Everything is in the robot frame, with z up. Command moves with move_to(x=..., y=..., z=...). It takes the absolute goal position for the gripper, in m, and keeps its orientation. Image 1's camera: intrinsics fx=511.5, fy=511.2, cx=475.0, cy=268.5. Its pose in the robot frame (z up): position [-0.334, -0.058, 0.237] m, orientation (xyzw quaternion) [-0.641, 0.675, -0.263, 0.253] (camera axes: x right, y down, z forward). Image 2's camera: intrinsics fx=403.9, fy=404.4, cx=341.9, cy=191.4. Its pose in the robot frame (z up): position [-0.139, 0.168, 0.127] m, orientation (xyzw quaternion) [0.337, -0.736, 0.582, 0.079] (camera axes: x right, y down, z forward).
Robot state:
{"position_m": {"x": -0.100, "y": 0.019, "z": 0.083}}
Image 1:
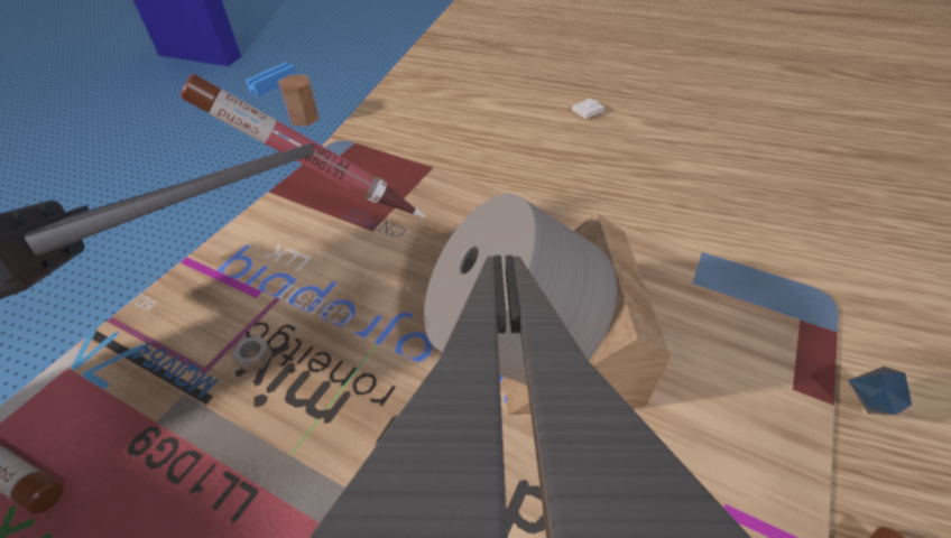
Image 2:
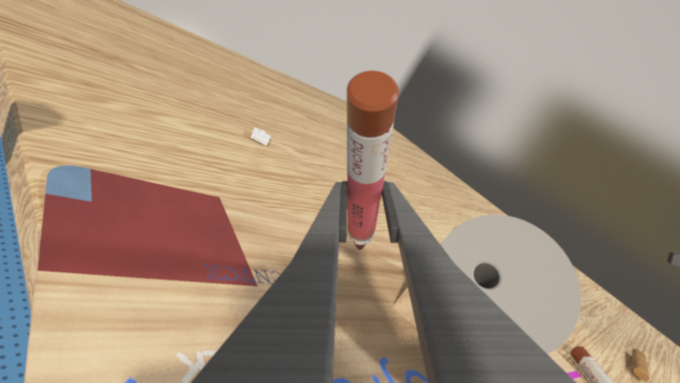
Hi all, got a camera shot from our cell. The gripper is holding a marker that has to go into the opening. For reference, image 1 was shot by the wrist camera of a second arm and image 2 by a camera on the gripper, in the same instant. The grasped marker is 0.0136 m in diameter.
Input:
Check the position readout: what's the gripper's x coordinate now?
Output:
-0.100
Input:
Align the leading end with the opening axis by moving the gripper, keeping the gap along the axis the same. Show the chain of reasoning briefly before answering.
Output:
Now at {"x": -0.100, "y": 0.019, "z": 0.083}
Move by {"x": -0.062, "y": -0.023, "z": 0.027}
x: -0.100 - 0.062 = -0.162
y: 0.019 - 0.023 = -0.004
z: 0.083 + 0.027 = 0.110
Answer: move_to(x=-0.162, y=-0.004, z=0.110)
